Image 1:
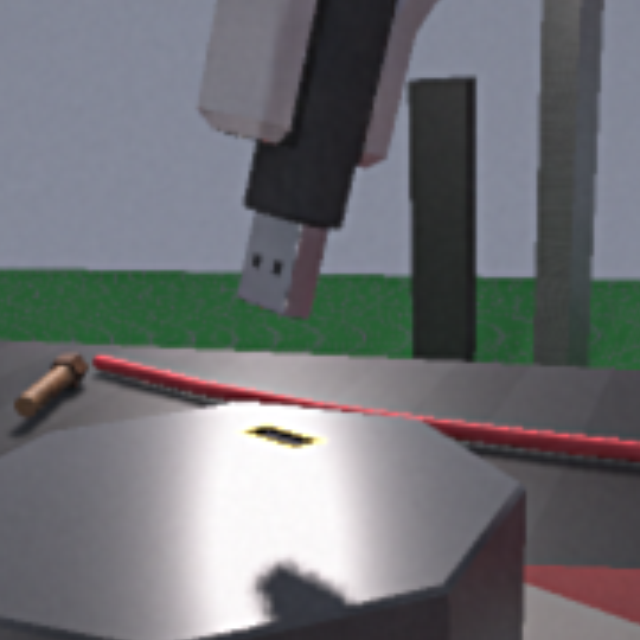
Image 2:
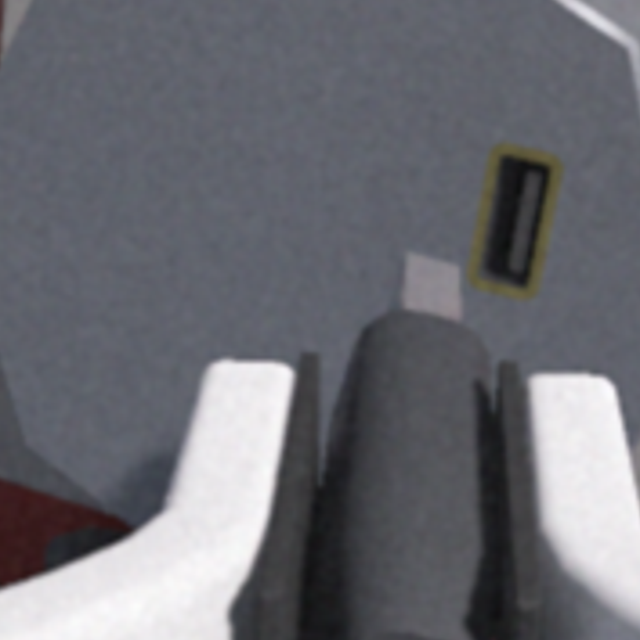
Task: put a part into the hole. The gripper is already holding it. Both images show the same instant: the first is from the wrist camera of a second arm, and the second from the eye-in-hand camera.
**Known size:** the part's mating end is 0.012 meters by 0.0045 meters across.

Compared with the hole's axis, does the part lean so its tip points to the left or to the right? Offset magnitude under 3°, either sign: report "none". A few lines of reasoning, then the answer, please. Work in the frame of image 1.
Tip at x=271, y=308
30 mm back along its center line: x=321, y=76
If it were straight, that would be at x=255, y=69
The difference has a component of 66.0 px to the right
At about 7.93 px/mm, that's 66.0 / 7.93 = 8.3 mm
Its back end leans asin(8.3 / 30) = 16° that way, so its tip points to the left
Final answer: Left
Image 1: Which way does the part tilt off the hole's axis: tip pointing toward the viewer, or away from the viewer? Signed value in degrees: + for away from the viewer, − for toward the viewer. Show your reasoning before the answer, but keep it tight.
If it were straight, the part would be seen about 78° from end-on
It's seen about 84° from end-on
Its back end leans 84 - 78 = 6° away from the viewer, so its tip points toward the viewer
Final answer: -6
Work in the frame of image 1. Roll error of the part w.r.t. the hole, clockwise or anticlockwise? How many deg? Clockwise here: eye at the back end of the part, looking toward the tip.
9° clockwise
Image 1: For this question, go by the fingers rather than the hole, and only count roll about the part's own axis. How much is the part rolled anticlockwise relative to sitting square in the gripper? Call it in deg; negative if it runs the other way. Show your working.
Across its tip, its midline runs from x=258, y=306 to x=285, y=310
Square in the fingers, that would run from x=260, y=307 to x=282, y=309
So it's rolled about 15° clockwise
Final answer: -15
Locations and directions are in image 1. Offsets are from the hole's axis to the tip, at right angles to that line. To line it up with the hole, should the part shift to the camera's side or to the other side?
the other side
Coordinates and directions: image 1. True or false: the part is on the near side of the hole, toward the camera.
True
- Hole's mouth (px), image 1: x=280, y=436
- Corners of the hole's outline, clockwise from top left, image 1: x=240, y=432, x=266, y=424, x=321, y=440, x=296, y=449
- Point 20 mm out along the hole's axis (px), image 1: x=271, y=300
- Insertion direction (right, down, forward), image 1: [0.05, 0.92, 0.38]
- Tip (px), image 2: x=411, y=322
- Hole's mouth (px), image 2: x=514, y=222
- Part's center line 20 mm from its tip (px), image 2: x=405, y=456
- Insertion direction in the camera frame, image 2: [0.25, -0.32, 0.92]
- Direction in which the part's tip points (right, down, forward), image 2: [-0.01, -0.47, 0.88]
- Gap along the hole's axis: 20.0 mm
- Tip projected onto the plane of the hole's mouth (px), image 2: x=469, y=256
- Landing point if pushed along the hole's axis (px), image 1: x=281, y=448
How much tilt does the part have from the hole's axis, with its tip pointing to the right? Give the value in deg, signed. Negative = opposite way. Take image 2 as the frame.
-15
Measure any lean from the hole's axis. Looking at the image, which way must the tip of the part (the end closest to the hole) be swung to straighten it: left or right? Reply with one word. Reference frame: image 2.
right
